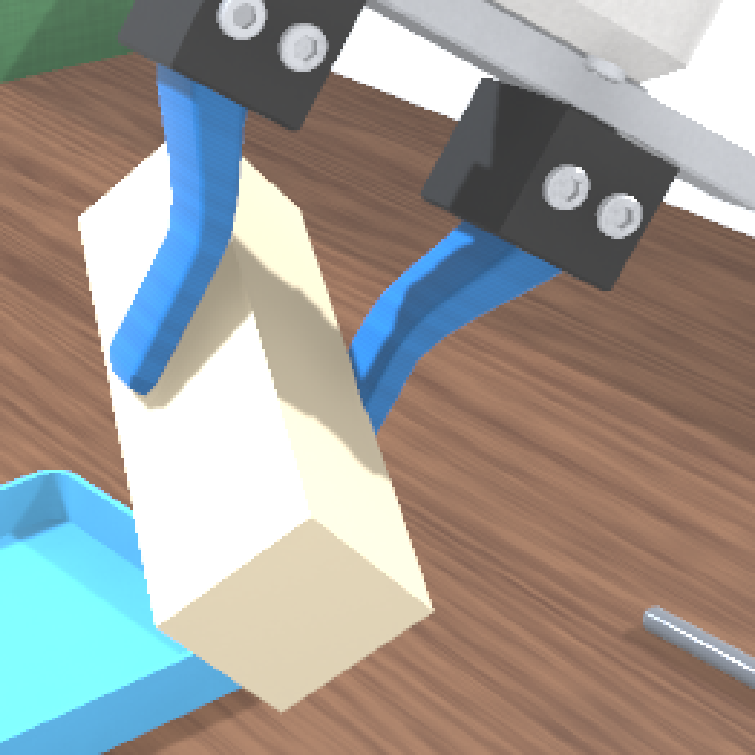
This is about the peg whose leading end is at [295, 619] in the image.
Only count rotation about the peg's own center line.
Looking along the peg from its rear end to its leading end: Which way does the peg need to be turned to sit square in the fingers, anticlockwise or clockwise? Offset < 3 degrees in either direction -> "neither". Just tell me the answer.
Clockwise
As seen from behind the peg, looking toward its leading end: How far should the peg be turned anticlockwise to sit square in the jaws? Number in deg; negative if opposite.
-16
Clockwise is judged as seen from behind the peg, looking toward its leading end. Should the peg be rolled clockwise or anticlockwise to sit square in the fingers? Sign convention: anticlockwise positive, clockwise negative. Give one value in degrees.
-16
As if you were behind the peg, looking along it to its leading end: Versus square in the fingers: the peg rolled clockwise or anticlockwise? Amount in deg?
16 degrees anticlockwise
